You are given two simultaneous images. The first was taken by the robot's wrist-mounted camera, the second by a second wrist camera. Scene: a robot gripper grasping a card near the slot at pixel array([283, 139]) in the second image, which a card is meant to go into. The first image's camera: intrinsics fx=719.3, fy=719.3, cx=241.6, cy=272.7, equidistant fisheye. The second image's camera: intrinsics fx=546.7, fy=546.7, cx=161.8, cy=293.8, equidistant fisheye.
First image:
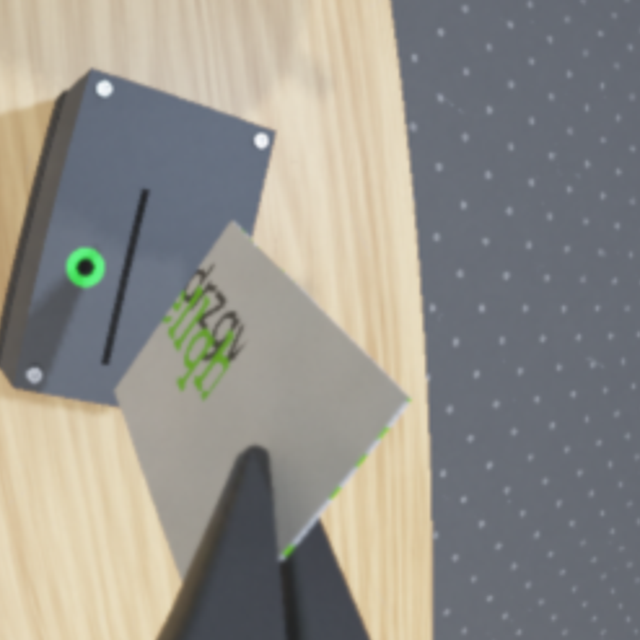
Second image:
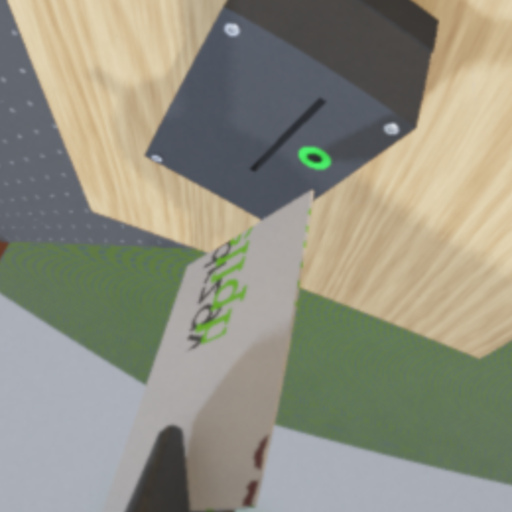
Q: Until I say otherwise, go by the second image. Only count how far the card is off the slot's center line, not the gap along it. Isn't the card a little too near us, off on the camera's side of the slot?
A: Yes

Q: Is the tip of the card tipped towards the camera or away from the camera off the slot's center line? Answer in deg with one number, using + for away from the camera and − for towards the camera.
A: 18.7

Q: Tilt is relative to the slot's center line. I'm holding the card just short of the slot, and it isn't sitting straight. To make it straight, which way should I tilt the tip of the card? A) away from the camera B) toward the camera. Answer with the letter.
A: B

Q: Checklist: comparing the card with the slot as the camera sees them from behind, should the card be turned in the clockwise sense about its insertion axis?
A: No

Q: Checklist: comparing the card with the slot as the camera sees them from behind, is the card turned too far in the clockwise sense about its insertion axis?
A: Yes
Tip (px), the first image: (172, 308)
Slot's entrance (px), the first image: (124, 276)
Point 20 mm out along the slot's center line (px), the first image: (145, 280)
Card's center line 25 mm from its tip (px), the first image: (198, 354)
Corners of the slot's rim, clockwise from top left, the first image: (142, 187), (149, 190), (109, 365), (100, 364)
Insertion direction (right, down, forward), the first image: [-0.43, -0.05, 0.90]
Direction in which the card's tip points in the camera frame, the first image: [-0.32, -0.36, 0.88]
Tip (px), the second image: (244, 232)
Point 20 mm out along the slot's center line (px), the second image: (264, 184)
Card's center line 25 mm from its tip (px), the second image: (227, 296)
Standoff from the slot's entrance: 42 mm
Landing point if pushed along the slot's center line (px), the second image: (287, 129)
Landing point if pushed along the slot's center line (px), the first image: (125, 295)

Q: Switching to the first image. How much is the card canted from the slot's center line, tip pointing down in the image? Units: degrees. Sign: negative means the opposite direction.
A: -19.5

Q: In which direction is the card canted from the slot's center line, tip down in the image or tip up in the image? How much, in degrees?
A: 19.5 deg up

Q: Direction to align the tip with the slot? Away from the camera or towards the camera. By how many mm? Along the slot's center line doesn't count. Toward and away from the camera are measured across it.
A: 2 mm towards

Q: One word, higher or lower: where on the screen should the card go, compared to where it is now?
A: higher

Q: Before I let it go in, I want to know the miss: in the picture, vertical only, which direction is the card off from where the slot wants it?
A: Down
